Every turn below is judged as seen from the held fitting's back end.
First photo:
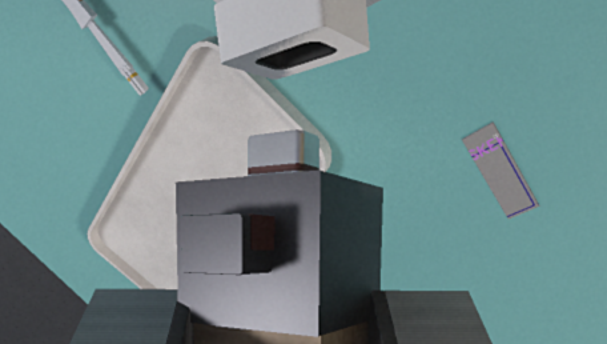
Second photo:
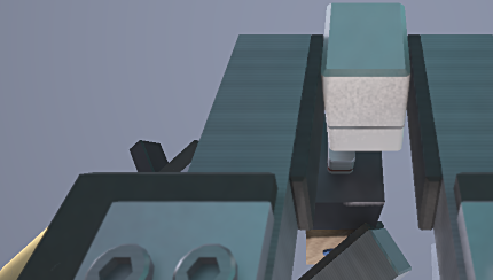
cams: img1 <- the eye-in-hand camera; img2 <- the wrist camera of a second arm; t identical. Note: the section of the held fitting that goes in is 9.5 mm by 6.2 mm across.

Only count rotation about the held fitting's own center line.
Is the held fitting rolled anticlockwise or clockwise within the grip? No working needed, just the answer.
Anticlockwise
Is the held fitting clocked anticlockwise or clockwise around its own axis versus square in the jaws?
Anticlockwise
